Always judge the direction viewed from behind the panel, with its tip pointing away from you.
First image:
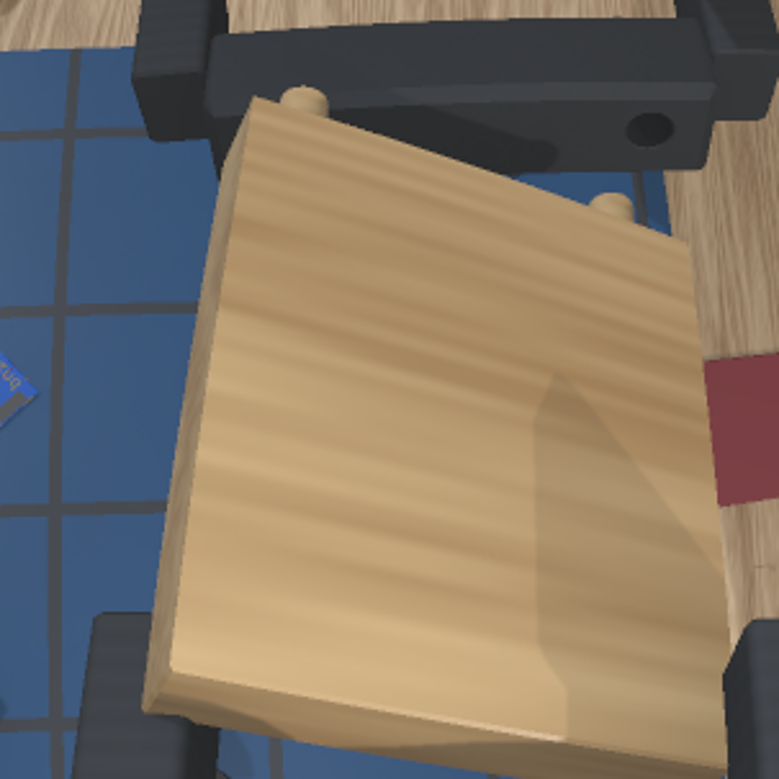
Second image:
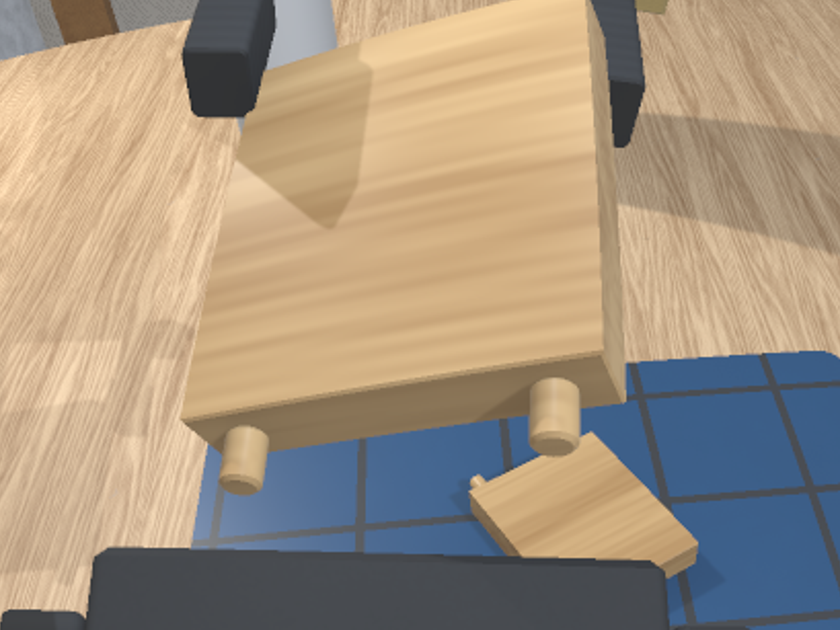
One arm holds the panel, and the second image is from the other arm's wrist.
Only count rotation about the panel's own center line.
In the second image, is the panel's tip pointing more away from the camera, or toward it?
Toward

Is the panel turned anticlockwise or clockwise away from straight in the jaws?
Clockwise

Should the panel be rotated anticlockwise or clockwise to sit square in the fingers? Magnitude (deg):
25° anticlockwise
